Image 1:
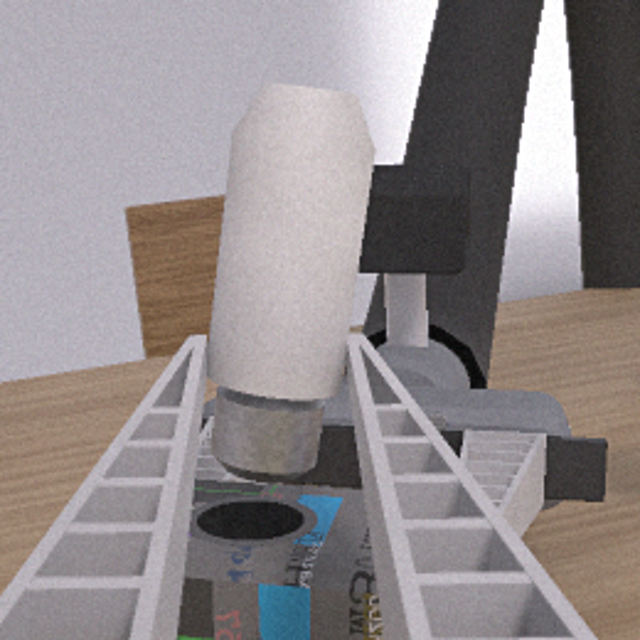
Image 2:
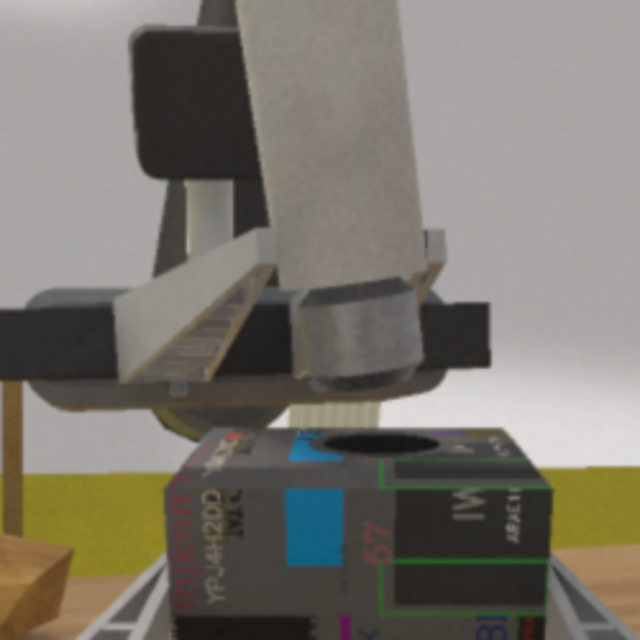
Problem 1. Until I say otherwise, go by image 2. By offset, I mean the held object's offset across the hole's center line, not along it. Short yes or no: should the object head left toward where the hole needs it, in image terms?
No
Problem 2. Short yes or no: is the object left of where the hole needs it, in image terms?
Yes
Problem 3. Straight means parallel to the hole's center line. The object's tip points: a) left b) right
b
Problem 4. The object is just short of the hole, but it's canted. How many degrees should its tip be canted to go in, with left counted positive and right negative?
+8°
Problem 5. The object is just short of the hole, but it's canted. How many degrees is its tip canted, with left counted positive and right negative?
-8°
